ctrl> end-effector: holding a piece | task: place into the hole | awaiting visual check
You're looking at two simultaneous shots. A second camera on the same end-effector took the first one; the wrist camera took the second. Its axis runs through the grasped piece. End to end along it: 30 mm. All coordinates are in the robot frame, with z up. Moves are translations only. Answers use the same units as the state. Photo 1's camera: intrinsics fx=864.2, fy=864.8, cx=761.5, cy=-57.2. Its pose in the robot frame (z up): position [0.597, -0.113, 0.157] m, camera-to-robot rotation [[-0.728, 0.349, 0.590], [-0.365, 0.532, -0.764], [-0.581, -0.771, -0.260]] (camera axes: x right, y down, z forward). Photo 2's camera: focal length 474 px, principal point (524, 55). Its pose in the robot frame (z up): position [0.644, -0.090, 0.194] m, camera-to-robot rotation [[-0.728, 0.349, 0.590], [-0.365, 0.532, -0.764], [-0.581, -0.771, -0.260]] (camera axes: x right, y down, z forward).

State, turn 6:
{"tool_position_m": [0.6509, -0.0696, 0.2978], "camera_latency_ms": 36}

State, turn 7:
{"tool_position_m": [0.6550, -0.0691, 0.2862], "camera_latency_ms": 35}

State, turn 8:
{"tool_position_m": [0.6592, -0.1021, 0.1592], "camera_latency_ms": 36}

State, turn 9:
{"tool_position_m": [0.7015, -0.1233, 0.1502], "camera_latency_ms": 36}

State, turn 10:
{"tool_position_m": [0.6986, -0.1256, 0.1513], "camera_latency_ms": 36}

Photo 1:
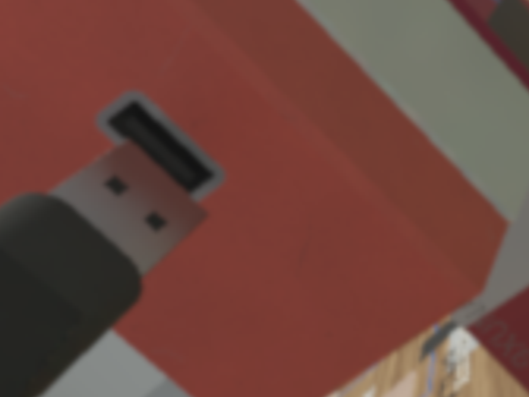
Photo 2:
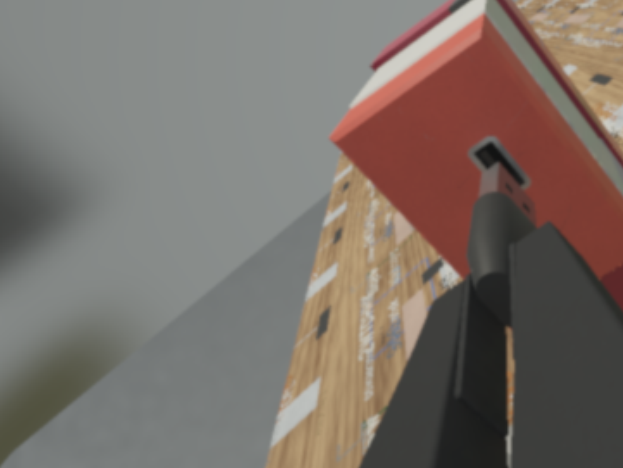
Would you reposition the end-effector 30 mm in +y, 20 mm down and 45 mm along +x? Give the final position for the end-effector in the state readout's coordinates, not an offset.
[0.7436, -0.0956, 0.1313]
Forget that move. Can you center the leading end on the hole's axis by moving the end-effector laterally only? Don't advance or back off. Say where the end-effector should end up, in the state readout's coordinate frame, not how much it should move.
[0.6987, -0.1256, 0.1541]
